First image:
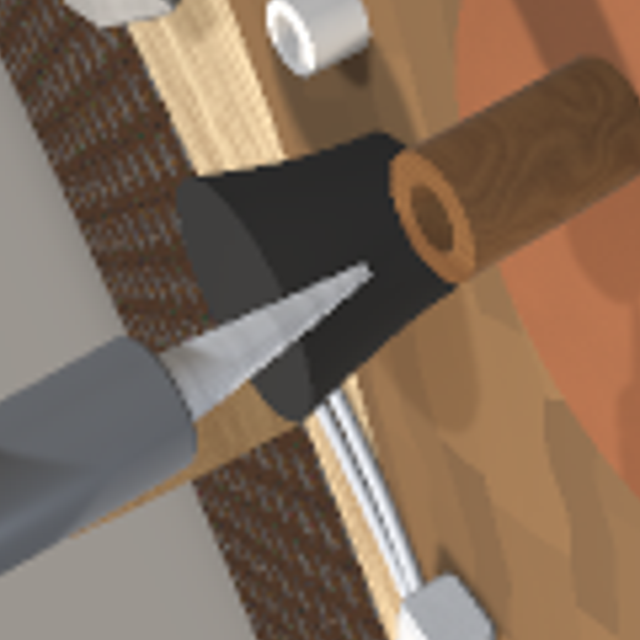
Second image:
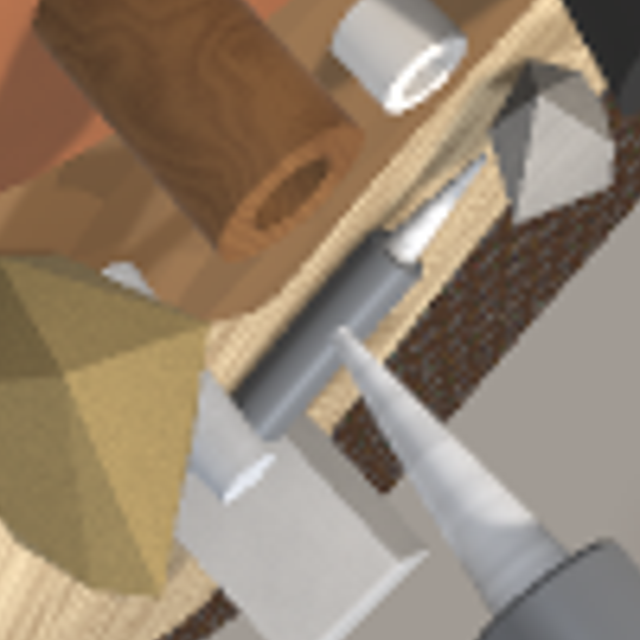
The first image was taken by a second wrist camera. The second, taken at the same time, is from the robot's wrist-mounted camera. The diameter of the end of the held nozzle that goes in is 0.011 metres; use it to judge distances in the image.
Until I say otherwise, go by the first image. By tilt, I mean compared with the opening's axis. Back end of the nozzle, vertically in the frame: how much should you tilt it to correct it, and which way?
3.8°, up
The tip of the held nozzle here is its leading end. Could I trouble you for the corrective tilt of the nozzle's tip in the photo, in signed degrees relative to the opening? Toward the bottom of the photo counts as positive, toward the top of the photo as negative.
+3.8°
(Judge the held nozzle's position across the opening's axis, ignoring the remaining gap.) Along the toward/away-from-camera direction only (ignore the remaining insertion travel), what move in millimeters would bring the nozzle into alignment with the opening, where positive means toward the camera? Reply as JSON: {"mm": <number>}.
{"mm": -10.7}
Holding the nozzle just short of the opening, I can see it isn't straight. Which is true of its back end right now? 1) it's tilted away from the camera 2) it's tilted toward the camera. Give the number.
2
